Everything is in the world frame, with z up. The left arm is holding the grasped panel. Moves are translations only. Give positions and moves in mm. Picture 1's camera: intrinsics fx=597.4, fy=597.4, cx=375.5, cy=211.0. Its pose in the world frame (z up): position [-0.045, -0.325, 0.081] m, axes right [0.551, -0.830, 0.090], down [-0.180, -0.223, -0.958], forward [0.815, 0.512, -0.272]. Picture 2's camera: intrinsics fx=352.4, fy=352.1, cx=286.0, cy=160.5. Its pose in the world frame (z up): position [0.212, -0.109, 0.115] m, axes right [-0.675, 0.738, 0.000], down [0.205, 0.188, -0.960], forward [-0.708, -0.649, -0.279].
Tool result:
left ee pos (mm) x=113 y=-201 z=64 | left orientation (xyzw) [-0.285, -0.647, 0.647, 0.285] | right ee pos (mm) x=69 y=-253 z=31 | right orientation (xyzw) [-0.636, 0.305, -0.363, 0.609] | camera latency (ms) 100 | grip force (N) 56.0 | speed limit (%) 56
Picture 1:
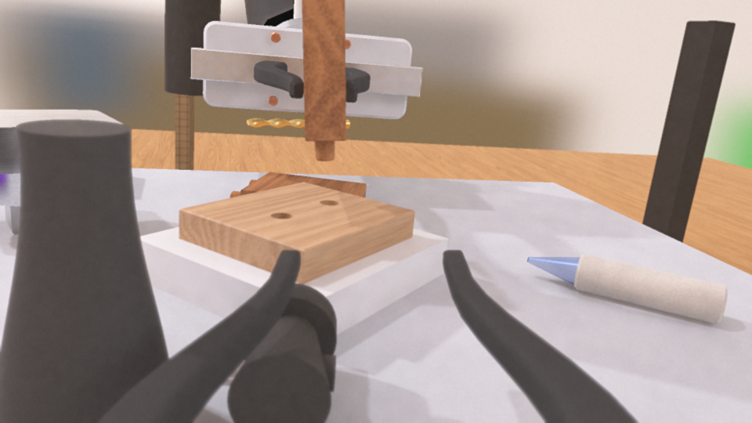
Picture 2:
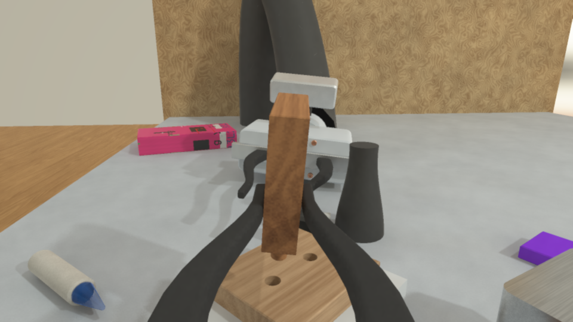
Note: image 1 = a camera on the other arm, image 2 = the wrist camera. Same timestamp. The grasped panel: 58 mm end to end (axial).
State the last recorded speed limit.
56%
